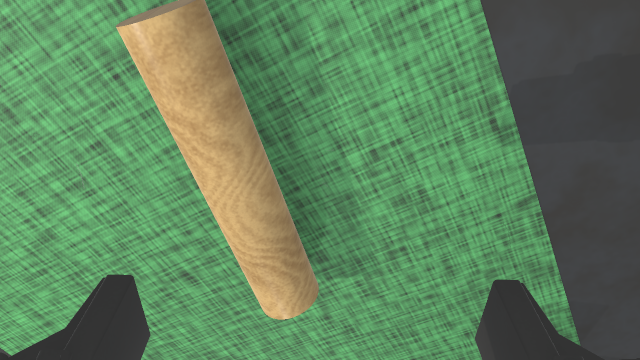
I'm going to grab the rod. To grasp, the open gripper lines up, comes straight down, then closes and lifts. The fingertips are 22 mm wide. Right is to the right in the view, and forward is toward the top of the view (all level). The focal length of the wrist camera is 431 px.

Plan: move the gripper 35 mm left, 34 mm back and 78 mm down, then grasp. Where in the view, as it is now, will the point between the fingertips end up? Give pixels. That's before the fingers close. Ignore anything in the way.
(242, 227)

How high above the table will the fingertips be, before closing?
16 mm

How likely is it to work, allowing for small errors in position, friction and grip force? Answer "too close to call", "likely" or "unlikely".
too close to call

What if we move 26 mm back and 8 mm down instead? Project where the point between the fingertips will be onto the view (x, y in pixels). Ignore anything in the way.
(314, 343)

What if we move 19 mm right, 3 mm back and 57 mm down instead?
(363, 199)

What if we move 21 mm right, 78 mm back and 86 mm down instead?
(356, 282)

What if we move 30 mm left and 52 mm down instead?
(237, 200)

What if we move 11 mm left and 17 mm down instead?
(280, 266)

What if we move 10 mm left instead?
(276, 308)
